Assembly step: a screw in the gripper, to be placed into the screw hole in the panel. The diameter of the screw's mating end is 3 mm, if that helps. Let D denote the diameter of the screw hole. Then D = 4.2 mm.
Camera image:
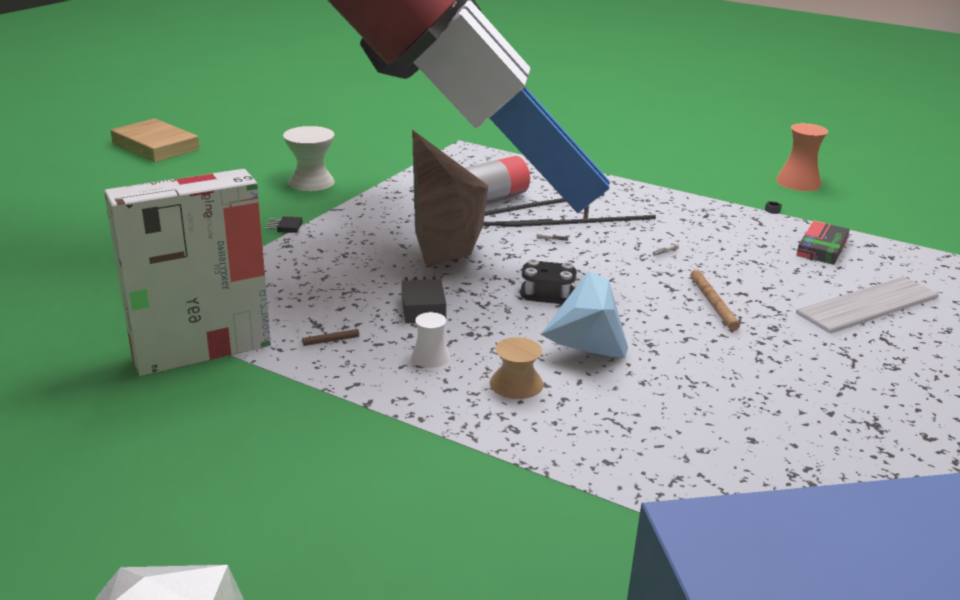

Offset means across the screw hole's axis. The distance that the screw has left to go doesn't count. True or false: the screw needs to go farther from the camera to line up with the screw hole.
False

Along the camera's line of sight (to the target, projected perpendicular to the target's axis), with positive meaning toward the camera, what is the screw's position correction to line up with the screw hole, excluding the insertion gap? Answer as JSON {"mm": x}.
{"mm": 31}

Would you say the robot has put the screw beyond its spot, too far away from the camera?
Yes

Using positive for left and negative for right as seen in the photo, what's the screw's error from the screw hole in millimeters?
-20 mm
